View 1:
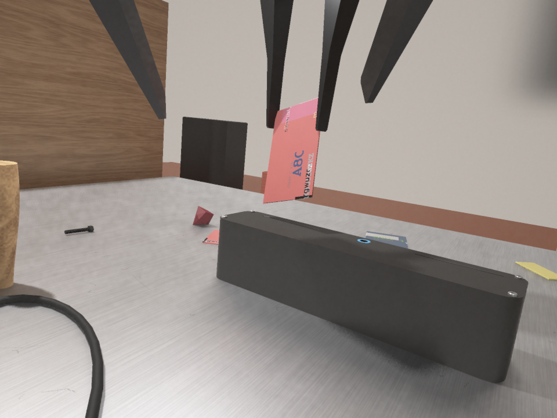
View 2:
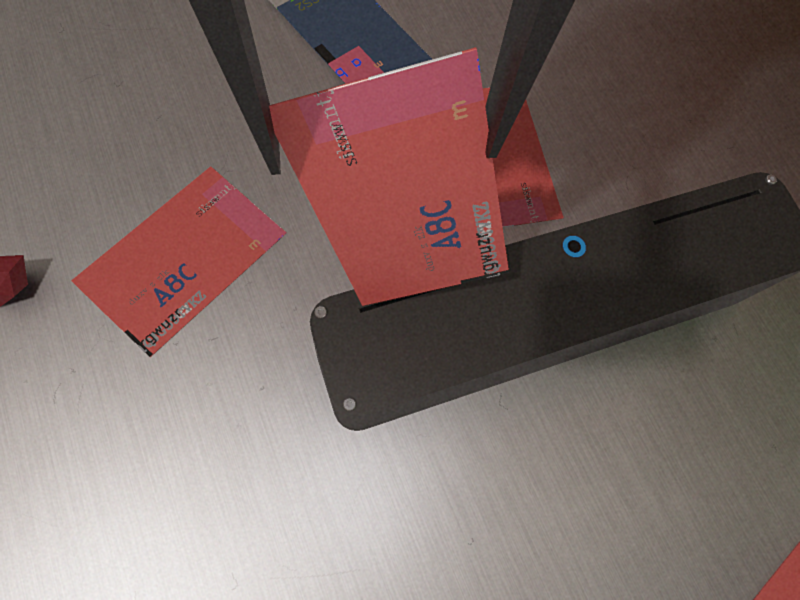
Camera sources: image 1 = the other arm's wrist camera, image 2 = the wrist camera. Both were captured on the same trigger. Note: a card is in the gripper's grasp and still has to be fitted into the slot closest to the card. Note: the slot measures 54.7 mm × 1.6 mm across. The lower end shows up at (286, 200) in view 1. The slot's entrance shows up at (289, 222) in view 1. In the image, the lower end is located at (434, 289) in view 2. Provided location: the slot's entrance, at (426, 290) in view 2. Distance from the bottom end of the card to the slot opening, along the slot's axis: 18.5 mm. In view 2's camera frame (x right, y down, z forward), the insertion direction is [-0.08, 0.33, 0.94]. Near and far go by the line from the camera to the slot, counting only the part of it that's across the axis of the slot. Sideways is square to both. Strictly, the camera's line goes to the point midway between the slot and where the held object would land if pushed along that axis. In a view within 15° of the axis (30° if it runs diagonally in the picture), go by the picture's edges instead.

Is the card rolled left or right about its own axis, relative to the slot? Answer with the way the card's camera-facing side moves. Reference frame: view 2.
left
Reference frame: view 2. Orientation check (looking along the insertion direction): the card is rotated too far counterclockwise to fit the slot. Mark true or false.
False
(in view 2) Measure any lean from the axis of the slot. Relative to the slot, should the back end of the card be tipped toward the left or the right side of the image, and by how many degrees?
Toward the right side, 23 degrees
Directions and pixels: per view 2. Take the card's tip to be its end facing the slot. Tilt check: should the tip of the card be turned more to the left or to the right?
left
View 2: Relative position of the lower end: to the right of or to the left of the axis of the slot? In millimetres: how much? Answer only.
2.6 mm right
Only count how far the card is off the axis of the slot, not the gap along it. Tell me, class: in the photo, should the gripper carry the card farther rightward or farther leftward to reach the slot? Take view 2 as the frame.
It should carry it farther leftward.
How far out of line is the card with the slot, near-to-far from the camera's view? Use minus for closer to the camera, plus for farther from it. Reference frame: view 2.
-5.6 mm
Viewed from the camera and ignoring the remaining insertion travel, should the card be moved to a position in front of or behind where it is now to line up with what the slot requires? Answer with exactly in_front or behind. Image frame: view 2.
behind
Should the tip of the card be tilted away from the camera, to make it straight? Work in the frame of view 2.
Yes
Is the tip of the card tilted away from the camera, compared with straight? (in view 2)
No
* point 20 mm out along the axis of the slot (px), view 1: (292, 198)
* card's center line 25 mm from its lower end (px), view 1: (290, 171)
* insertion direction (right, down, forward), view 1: [-0.09, 0.97, 0.20]
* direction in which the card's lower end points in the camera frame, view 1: [-0.13, 0.96, -0.24]
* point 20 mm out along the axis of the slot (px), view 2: (433, 271)
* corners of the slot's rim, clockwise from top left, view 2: (361, 307), (487, 270), (488, 273), (362, 311)
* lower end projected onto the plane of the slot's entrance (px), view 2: (427, 305)
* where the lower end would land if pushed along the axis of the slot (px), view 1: (284, 223)
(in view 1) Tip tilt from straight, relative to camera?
25° toward the camera.
